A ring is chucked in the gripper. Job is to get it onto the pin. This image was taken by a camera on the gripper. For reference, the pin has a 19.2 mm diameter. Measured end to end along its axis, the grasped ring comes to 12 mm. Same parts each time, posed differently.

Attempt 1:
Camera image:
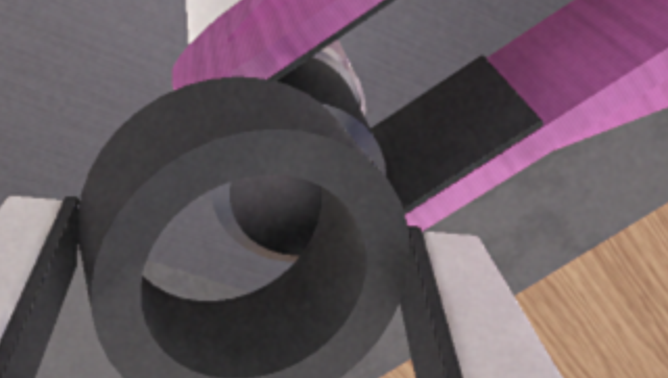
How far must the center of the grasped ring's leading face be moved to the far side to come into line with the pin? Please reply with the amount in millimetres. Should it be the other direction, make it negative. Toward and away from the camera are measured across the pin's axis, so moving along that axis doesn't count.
1.8

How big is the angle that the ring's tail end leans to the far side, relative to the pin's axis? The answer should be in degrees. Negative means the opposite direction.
3
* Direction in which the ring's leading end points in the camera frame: [-0.23, -0.31, 0.92]

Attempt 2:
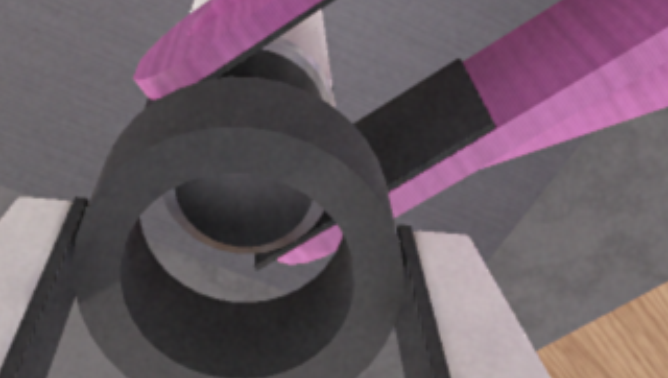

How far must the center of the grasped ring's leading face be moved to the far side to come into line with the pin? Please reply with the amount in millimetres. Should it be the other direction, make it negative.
0.0

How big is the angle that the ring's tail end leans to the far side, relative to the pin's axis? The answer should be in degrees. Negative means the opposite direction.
0
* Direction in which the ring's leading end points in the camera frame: [0.06, -0.29, 0.95]

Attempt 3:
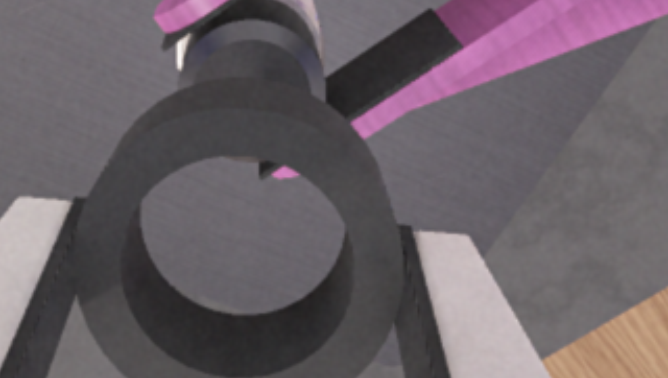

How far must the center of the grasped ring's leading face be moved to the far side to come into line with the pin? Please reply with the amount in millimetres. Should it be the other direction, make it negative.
-4.6

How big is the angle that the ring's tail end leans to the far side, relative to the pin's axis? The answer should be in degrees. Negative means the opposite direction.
-4
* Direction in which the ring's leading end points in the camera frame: [0.06, -0.16, 0.98]

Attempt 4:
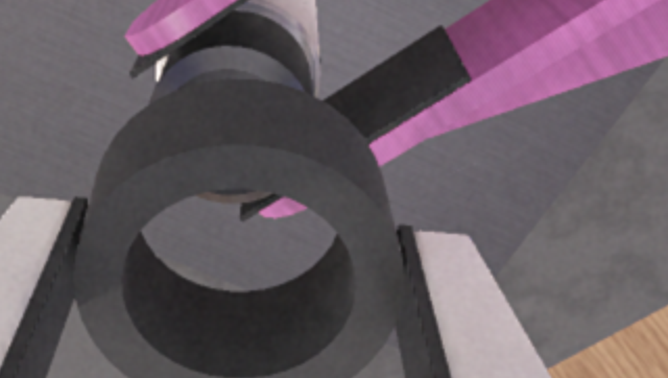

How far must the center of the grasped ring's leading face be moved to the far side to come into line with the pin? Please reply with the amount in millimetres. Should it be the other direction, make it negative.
-3.1

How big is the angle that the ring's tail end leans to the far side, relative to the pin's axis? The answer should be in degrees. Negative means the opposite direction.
8
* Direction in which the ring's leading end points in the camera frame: [0.02, -0.40, 0.92]

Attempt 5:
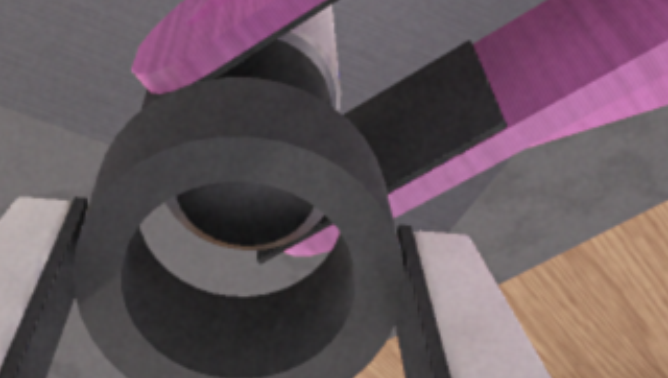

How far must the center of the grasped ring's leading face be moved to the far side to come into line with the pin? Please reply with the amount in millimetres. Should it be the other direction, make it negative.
-0.6

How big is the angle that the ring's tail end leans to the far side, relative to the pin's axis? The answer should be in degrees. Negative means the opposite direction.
-2
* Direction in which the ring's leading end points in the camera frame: [0.03, -0.35, 0.94]

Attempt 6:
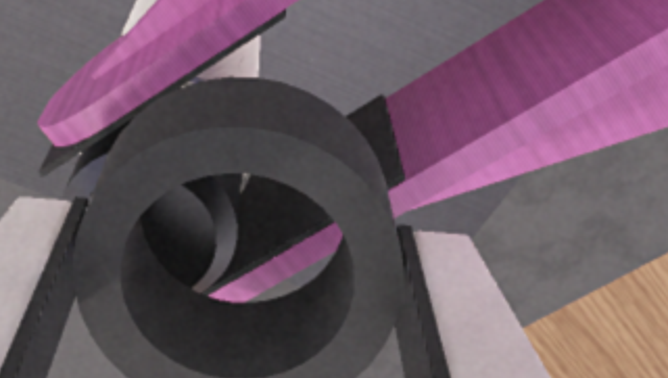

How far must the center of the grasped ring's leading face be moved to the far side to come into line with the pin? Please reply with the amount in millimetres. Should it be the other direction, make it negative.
5.4

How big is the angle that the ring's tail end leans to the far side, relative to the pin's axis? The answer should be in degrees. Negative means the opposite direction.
-2
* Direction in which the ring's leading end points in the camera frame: [0.06, -0.29, 0.95]

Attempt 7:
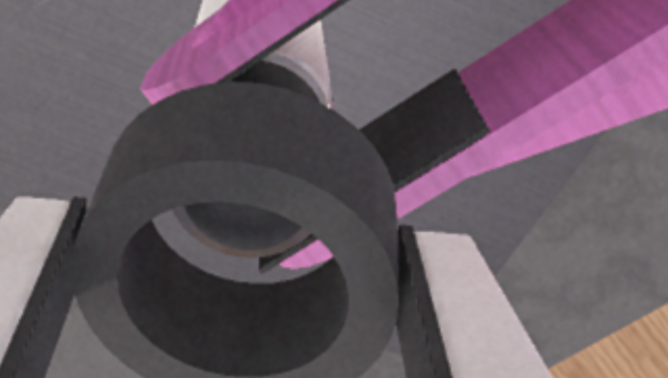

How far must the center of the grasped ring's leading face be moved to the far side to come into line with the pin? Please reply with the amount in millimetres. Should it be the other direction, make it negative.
3.1

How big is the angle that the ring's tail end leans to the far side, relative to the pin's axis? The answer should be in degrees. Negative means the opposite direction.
13
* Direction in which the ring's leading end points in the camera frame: [0.14, -0.47, 0.87]
